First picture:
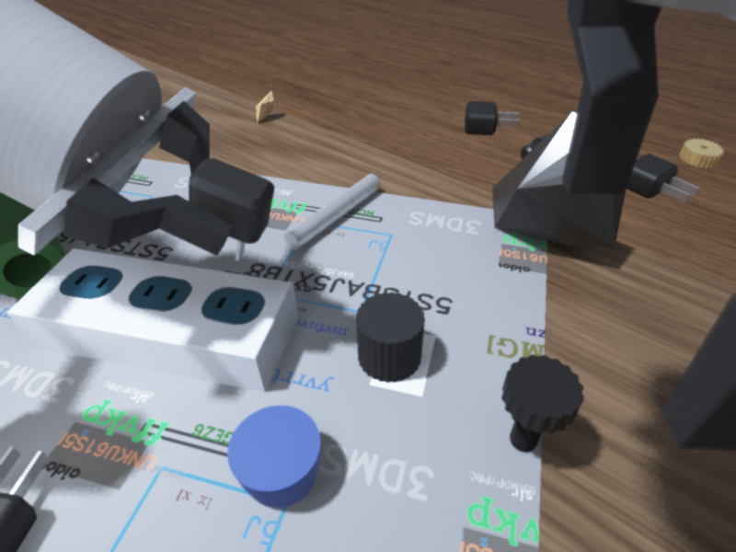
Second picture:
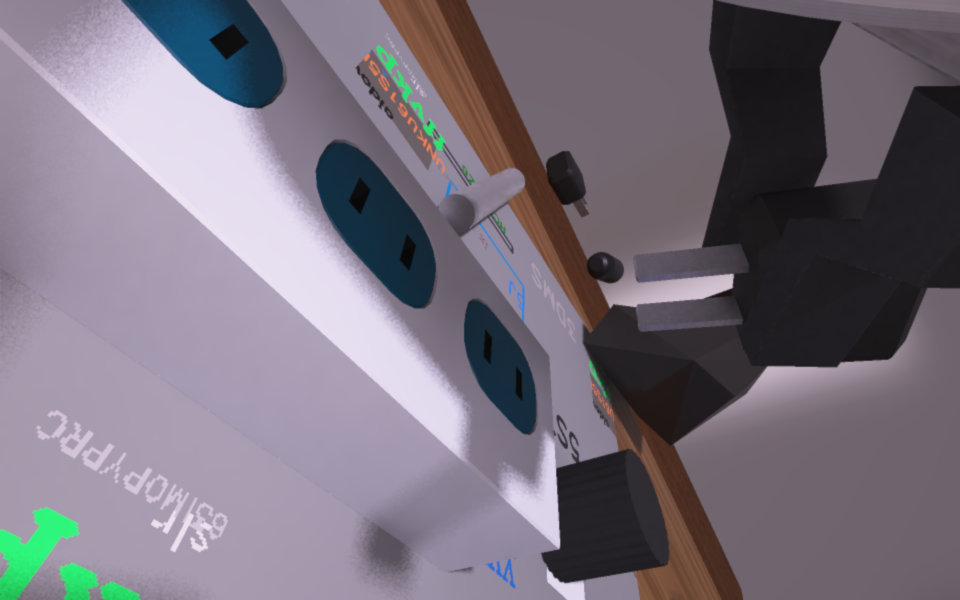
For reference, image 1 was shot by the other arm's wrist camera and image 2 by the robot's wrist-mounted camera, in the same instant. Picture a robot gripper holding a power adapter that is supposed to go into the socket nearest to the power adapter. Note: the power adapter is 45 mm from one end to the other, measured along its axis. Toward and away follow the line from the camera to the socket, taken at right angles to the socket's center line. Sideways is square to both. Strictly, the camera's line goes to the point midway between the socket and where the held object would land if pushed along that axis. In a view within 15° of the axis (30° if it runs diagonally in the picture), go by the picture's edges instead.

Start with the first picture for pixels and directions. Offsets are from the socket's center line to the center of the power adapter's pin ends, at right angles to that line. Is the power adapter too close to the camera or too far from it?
Too far
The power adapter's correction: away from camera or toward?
Toward the camera.
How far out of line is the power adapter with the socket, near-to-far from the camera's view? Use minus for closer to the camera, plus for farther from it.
+4.9 mm
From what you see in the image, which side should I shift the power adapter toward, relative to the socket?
The left
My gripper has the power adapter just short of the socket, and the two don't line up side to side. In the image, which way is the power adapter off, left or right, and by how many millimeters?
Right, 3.5 mm
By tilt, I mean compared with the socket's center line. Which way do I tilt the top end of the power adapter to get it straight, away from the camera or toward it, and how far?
Away from the camera, 14 degrees
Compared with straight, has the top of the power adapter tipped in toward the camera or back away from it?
It has tipped 14 degrees in toward the camera.
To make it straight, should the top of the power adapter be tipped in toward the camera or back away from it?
It should be tipped 14 degrees back away from the camera.
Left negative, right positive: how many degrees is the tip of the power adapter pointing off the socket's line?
-13°
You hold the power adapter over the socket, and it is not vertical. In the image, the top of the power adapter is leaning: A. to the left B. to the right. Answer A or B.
B
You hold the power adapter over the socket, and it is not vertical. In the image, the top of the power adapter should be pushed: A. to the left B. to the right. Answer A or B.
A
